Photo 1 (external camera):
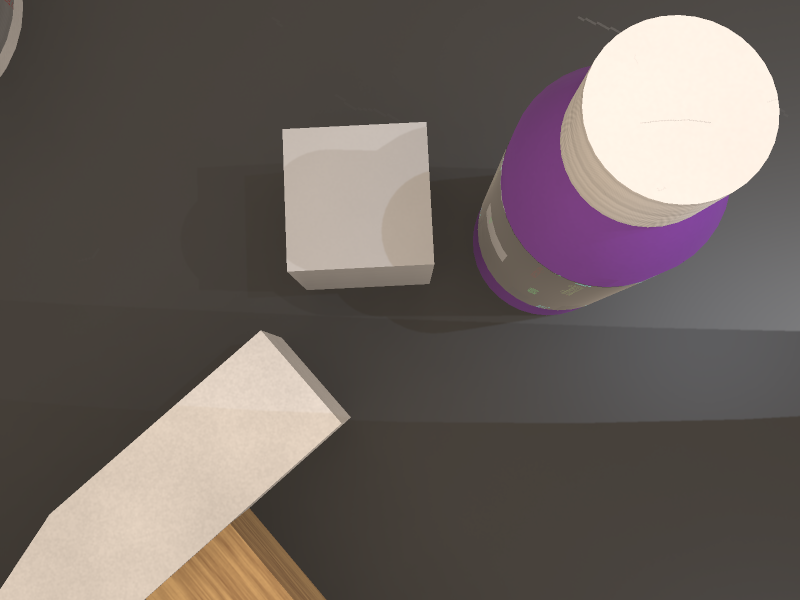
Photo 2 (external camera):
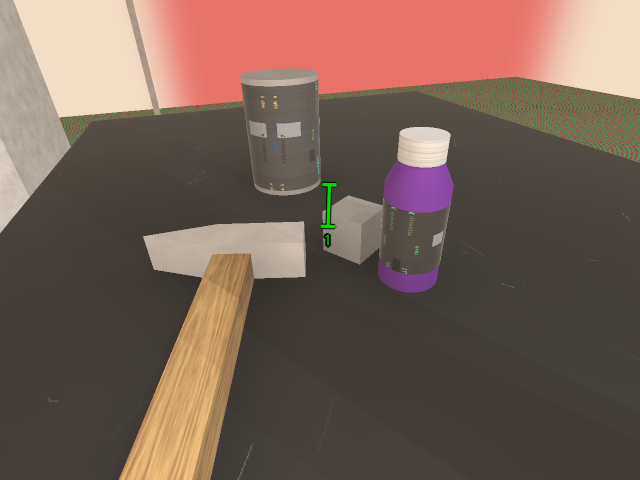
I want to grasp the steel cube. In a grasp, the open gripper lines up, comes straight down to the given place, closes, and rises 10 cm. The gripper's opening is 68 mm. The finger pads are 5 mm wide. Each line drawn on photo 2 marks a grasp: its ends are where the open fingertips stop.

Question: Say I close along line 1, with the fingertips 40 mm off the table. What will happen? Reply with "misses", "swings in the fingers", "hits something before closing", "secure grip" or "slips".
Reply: misses
